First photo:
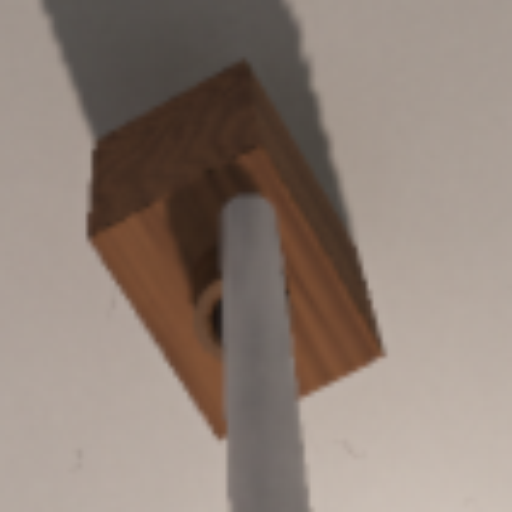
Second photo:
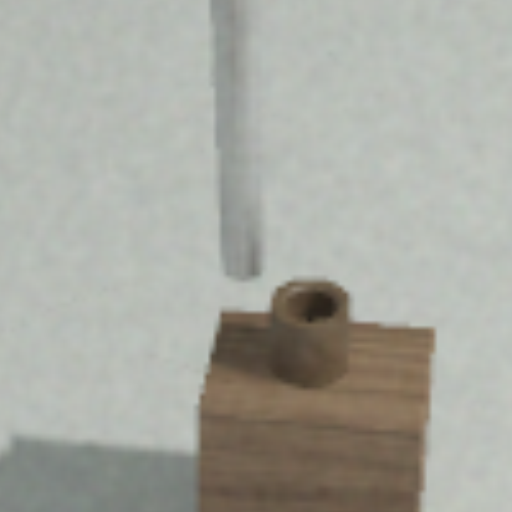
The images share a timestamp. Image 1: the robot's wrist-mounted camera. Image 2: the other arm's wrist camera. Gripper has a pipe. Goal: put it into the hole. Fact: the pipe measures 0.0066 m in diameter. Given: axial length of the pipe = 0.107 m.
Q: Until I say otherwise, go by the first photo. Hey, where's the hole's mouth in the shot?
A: (243, 320)
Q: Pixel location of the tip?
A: (248, 221)
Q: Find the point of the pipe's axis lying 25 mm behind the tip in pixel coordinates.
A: (254, 301)
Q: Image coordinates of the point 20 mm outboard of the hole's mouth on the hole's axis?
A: (251, 394)
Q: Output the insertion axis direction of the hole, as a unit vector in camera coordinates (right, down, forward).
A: [-0.01, -0.58, 0.82]
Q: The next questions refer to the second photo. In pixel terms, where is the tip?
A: (244, 267)
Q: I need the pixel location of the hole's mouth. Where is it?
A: (310, 302)
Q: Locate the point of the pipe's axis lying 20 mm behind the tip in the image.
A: (240, 152)
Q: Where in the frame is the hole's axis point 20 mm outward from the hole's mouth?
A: (314, 187)
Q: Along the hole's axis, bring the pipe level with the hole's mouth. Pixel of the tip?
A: (244, 268)
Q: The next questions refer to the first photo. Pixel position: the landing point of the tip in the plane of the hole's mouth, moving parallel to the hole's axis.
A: (248, 221)
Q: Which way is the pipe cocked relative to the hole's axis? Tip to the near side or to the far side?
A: Far side
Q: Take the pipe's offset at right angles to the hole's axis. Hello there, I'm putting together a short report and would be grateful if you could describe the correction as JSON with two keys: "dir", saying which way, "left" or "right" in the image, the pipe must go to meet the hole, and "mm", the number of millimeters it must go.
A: {"dir": "left", "mm": 2}
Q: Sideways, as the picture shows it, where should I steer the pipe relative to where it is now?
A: Further left
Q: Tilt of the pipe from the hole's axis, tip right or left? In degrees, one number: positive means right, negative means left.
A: +1
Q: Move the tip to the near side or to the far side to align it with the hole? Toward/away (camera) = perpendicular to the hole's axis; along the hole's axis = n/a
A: Far side
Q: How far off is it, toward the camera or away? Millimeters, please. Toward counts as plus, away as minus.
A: +12 mm
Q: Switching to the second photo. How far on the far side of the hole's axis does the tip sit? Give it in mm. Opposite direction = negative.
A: +8
